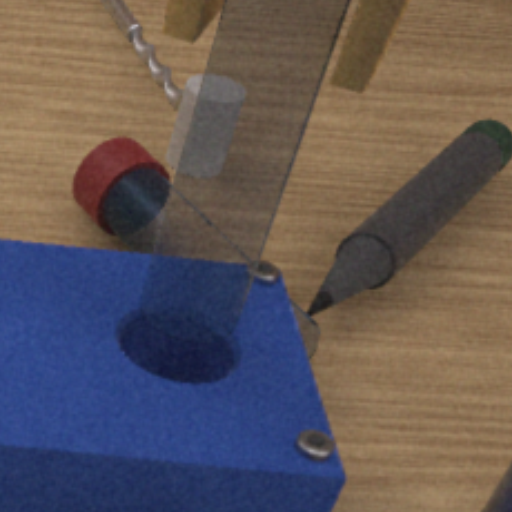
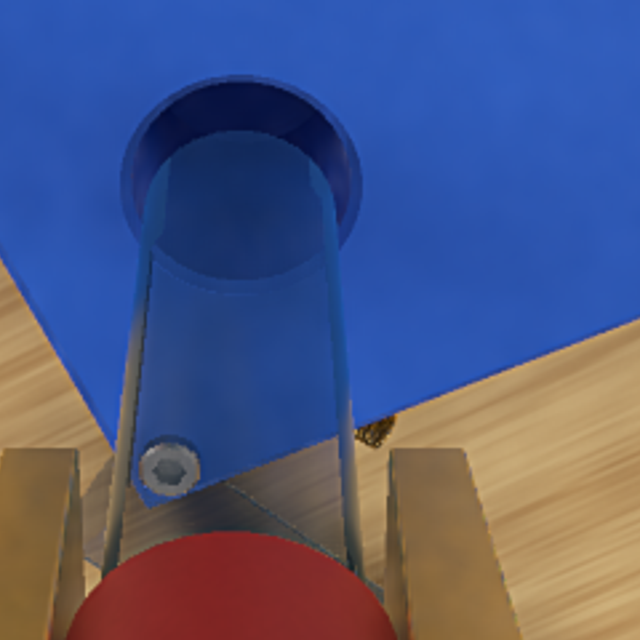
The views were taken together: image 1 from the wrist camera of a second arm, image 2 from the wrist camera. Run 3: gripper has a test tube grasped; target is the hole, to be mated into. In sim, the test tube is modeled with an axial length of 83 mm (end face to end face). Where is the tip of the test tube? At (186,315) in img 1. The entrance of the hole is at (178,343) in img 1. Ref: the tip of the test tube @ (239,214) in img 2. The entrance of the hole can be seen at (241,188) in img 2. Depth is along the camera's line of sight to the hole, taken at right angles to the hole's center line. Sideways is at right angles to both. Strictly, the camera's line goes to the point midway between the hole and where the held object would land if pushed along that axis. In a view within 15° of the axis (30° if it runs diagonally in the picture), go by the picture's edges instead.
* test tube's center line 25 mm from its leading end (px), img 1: (223,200)
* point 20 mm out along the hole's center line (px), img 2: (238,280)
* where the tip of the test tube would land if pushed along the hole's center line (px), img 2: (240,184)
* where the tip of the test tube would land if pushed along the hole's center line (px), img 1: (177,344)
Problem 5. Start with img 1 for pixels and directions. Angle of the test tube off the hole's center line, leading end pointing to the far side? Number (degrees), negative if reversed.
0
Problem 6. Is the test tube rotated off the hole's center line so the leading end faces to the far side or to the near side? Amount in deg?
0°
